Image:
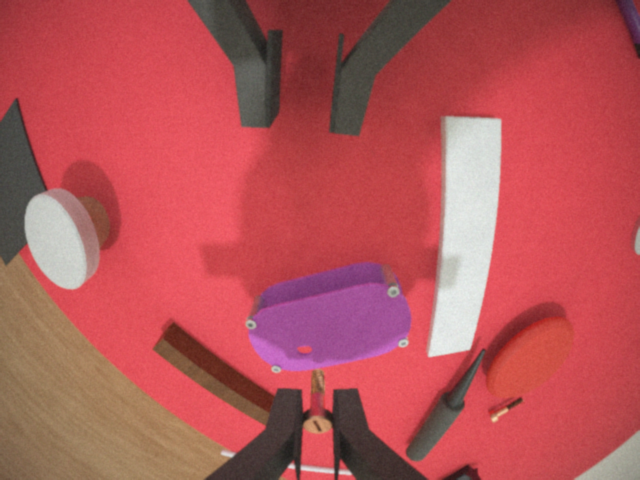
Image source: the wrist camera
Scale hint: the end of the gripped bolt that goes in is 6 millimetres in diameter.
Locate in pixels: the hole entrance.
[304, 350]
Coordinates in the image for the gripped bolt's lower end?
[317, 373]
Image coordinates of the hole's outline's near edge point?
[304, 345]
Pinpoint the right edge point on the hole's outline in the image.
[312, 351]
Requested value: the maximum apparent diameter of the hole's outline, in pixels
15 px
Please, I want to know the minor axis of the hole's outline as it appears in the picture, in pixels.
11 px
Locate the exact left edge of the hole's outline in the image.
[296, 350]
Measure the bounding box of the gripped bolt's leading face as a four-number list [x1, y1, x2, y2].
[311, 368, 324, 377]
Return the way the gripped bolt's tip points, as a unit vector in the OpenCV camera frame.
[0.00, -0.30, 0.95]
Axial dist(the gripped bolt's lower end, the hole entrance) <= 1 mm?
no
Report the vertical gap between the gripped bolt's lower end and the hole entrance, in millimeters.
7.0 mm
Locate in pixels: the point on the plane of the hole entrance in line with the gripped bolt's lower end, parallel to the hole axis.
[318, 361]
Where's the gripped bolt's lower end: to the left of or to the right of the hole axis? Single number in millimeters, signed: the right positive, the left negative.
6.5
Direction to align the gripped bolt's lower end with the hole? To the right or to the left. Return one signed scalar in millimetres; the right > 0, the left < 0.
-6.5
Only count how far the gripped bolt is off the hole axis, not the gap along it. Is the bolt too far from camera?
Yes
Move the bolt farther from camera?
No
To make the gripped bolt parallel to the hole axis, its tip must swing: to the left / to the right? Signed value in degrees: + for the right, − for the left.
1
